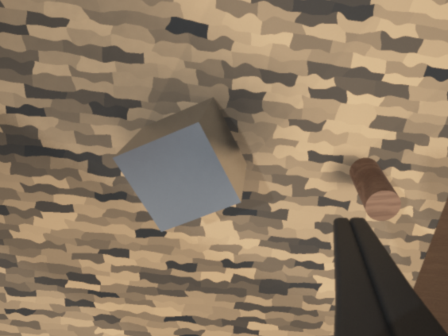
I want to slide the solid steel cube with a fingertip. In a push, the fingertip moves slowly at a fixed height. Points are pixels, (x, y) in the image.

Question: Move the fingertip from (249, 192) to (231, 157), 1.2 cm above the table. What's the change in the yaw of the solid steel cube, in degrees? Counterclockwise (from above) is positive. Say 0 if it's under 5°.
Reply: 16
